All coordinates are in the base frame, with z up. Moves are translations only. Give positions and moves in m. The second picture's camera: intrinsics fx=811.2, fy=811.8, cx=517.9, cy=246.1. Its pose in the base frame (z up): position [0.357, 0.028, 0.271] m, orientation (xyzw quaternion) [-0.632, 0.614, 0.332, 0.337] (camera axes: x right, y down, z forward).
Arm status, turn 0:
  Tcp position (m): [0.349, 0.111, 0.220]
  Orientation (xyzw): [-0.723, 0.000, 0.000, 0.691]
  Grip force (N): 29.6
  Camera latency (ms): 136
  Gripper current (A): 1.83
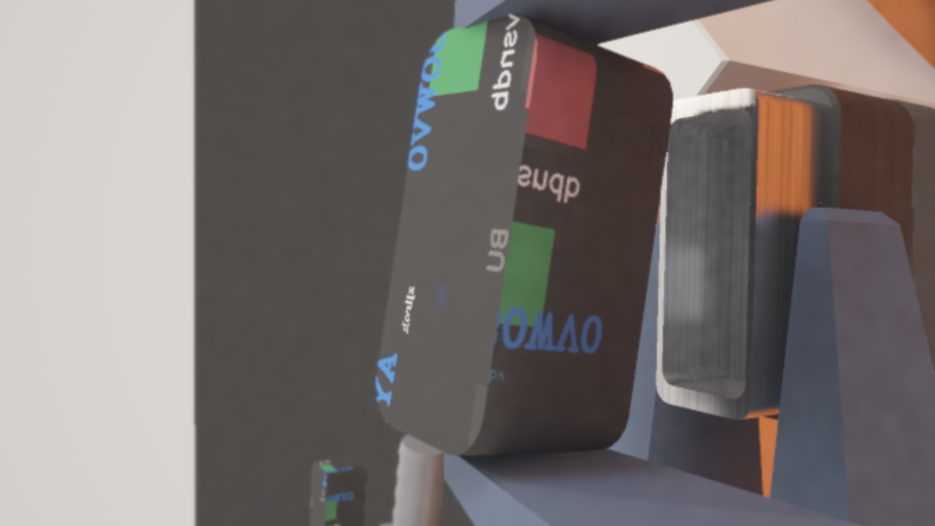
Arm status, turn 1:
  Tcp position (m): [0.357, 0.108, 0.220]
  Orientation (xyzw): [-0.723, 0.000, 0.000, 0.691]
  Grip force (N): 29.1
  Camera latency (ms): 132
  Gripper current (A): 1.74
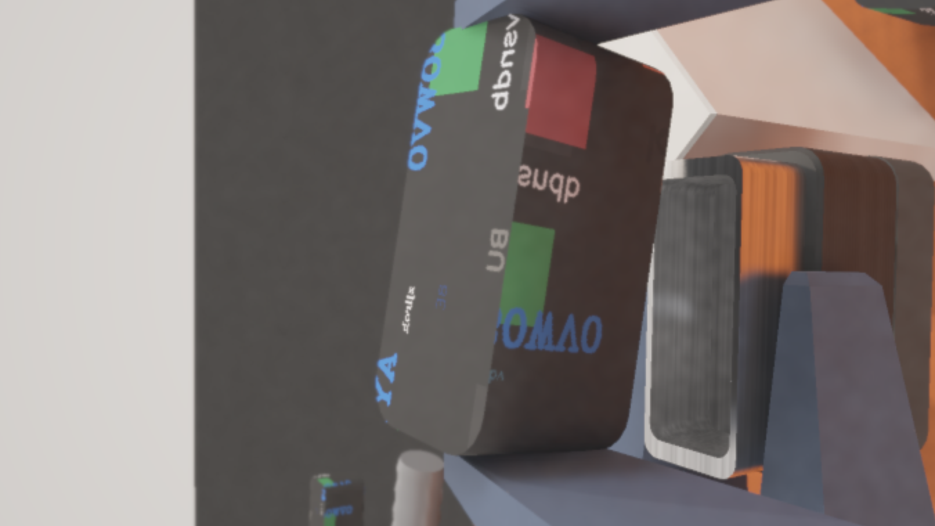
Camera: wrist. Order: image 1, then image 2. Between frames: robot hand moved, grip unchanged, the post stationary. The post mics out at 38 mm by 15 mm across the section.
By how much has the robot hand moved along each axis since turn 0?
[0.008, -0.003, 0.000]

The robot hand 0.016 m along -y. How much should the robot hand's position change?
[0.000, -0.016, 0.000]
